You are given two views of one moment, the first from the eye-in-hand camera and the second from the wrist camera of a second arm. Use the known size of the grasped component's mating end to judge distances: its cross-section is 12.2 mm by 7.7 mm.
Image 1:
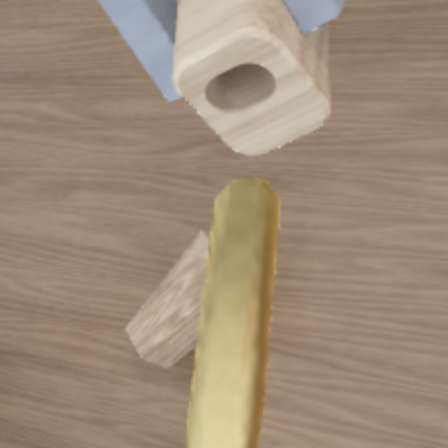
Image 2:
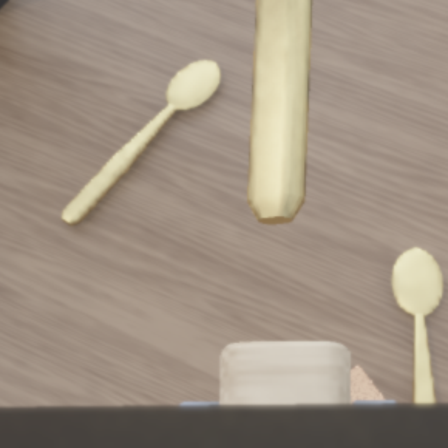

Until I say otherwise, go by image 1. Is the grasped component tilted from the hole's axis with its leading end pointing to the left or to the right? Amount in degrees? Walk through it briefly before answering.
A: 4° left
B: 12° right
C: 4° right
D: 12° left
Leading end at (249,186)
50 mm back along its center line: (224,424)
If it were straight, that would be at (243,428)
The difference has a component of 19.1 px to the left
At about 6.25 px/mm, that's 19.1 / 6.25 = 3.1 mm
Its rear end leans asin(3.1 / 50) = 4° that way, so its leading end points to the right
Answer: C
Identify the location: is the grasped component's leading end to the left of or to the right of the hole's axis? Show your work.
Leading end at (249,186), hole at (240,89)
Gap along the axis ≈ 26.4 mm
Pushed straight in, it lands at (252,82)
Its miss has a component of 11.6 px to the right
Scale that way ≈ 5.09 px/mm
Offset = 11.6 / 5.09 = 2.3 mm
Answer: right
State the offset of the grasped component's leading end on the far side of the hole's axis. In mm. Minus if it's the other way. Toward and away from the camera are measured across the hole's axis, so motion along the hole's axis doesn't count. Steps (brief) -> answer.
Image 1: leading end at (249,186), hole at (240,89)
Image 2: leading end at (275,220), hole at (289,351)
Let g be the gap along the axis, d the offset away from image 1's camera, and s the offset to the right in image 1
s ≈ 2.3 mm
In image 1 it looks 16.8 mm out along the axis: 0.69 g + 0.73 d - 0.01 s = 16.8
In image 2 it looks 26.0 mm out along the axis: 0.98 g - 0.14 d - 0.12 s = 26.0
Solving: g = 26.5 mm, d = -2.0 mm
Answer: -2.0
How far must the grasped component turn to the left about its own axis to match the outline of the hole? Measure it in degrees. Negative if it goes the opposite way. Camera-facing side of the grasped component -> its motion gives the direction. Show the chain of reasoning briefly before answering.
Across its leading end, its midline runs from (230,188) to (269,185)
Matched to the hole, that would run from (233,193) to (266,180)
So it's rolled about 24° to the right
Answer: 24
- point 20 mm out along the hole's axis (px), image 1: (237,166)
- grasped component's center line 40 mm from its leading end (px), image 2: (283,30)
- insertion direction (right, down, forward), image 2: [0.01, 0.99, -0.17]
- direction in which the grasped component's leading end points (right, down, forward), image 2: [-0.03, 0.99, -0.12]
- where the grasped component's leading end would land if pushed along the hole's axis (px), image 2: (274,351)
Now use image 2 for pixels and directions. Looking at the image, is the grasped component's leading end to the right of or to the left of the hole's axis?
left
